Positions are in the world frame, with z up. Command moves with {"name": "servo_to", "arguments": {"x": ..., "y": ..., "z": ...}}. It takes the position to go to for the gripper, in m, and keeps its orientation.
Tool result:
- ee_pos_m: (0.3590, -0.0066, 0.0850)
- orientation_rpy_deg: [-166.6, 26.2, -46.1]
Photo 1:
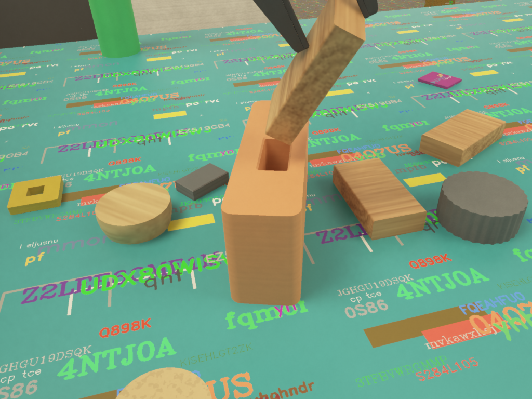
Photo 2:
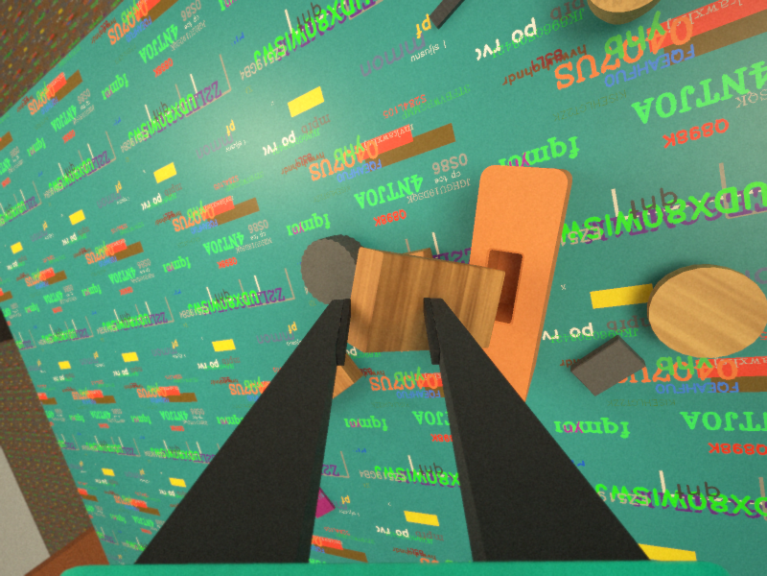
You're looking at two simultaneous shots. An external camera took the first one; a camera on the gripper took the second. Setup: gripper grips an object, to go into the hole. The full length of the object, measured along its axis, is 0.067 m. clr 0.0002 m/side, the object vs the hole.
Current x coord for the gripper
0.3590
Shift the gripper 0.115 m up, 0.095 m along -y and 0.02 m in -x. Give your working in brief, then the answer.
Now at (0.3590, -0.0066, 0.0850)
Move by (-0.0200, -0.0950, 0.1150)
x: 0.3590 - 0.0200 = 0.3390
y: -0.0066 - 0.0950 = -0.1016
z: 0.0850 + 0.1150 = 0.2000
Answer: {"name": "servo_to", "arguments": {"x": 0.3390, "y": -0.1016, "z": 0.2000}}
